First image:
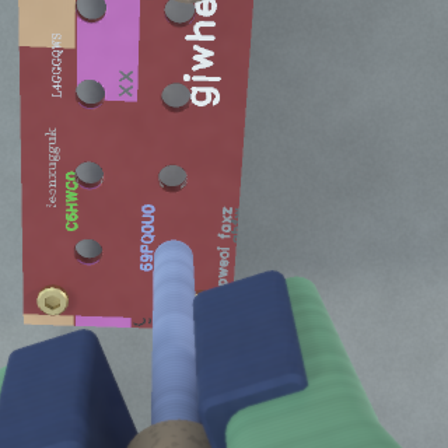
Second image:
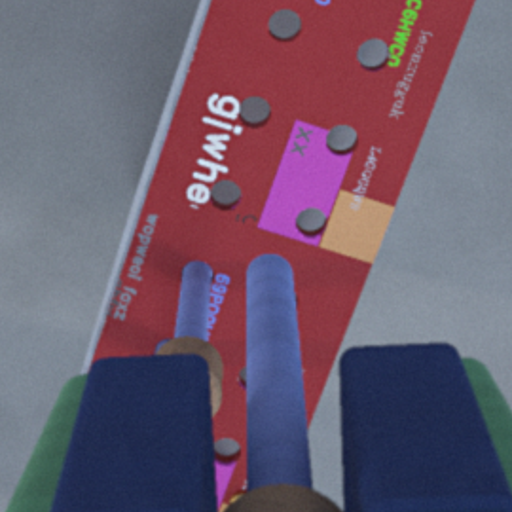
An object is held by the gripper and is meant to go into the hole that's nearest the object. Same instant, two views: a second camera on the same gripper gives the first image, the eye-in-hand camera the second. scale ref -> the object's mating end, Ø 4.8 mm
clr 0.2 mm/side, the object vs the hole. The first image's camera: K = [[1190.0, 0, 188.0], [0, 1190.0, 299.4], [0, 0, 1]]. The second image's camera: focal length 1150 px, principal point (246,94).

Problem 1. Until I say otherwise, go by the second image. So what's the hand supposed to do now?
Move the object 1.1 mm left. Then slide it straight in.

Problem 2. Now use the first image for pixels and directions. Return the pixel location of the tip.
(173,257)

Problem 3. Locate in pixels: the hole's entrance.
(176,98)

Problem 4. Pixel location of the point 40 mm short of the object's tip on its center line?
(176,436)

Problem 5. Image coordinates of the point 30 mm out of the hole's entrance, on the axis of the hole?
(178,157)

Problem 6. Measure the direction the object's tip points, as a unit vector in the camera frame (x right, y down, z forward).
[-0.02, -0.44, 0.90]

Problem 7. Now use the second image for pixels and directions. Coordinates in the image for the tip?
(269,274)

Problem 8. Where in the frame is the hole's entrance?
(254,112)

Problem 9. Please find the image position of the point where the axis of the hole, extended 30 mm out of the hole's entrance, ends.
(256,172)

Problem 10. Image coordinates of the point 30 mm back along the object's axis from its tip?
(276,428)

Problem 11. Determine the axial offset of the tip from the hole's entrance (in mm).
64.2 mm

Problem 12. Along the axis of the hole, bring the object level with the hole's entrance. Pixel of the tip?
(261,110)

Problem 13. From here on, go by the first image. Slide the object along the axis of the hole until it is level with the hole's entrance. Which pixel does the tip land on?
(170,102)
